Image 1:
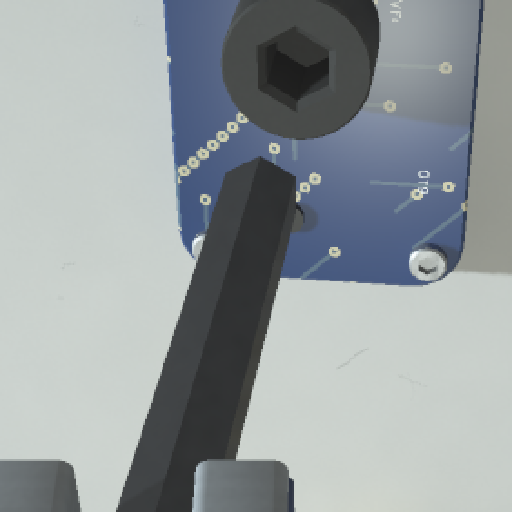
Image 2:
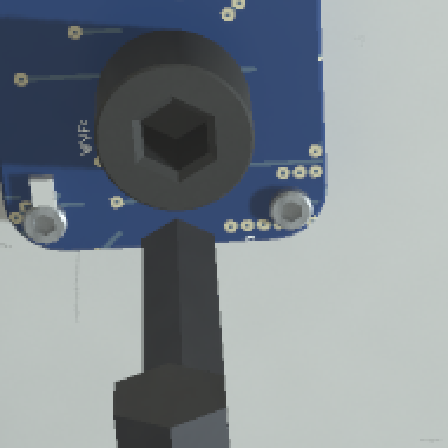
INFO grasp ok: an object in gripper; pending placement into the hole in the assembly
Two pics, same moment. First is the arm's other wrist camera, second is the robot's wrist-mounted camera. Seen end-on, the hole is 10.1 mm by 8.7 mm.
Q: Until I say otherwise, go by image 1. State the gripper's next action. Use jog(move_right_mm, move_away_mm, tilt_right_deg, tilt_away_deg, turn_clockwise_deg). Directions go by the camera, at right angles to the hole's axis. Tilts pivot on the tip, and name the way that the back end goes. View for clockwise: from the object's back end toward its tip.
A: jog(0.0, -0.1, 0, 0, 0)
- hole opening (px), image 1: (296, 69)
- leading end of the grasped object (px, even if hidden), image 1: (261, 190)
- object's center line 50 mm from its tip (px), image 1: (189, 447)
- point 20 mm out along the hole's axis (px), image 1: (276, 137)
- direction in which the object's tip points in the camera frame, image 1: [0.12, -0.67, 0.73]
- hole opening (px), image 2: (175, 140)
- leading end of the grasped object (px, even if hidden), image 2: (179, 253)
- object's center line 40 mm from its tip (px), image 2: (186, 427)
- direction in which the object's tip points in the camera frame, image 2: [-0.15, -0.55, 0.82]
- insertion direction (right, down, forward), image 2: [-0.15, -0.56, 0.82]
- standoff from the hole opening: 33.6 mm
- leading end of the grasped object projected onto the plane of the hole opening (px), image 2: (175, 139)
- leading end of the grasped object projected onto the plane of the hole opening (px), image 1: (296, 70)
